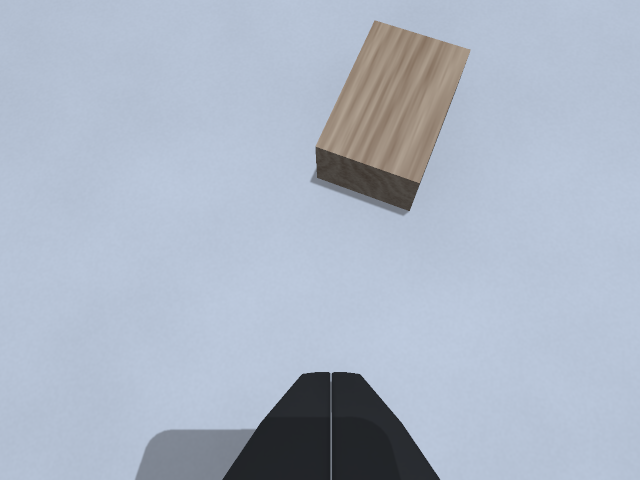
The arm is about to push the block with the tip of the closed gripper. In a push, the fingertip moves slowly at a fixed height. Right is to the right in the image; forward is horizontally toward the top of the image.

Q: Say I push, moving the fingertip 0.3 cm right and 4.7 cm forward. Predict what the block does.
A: It slides, and turns clockwise by about 5° (seen from above).

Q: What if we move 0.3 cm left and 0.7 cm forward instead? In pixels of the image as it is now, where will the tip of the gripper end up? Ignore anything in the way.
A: (312, 348)
